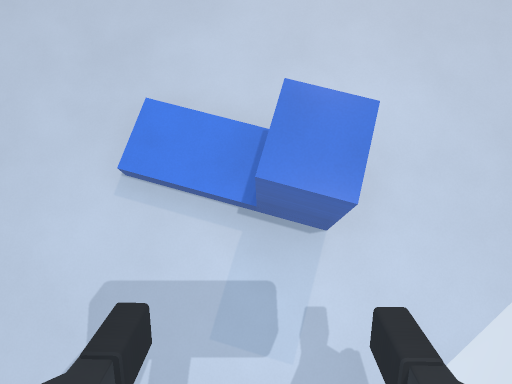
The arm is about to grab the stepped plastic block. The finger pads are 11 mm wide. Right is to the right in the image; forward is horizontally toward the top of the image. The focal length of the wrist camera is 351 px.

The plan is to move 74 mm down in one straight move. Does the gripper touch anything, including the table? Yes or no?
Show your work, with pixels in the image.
Path of the gripper's tip: [260, 325] to [260, 309]
Height above the table: 65 mm to -8 mm
After 63 mm, a finger hits the table at [330, 324].
Answer: Yes
